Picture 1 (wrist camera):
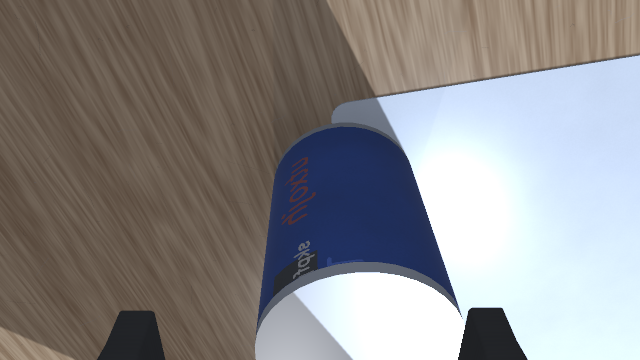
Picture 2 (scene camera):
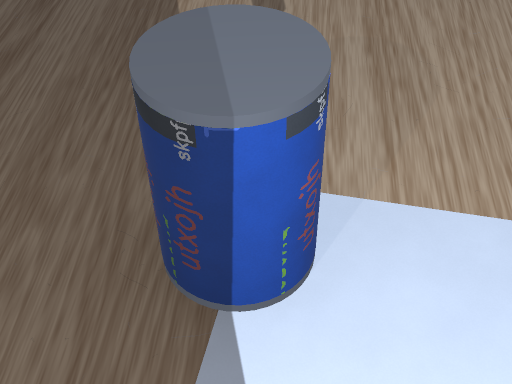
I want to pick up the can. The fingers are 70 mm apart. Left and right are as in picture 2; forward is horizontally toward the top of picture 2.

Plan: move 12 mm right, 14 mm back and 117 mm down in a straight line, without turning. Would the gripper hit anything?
Yes
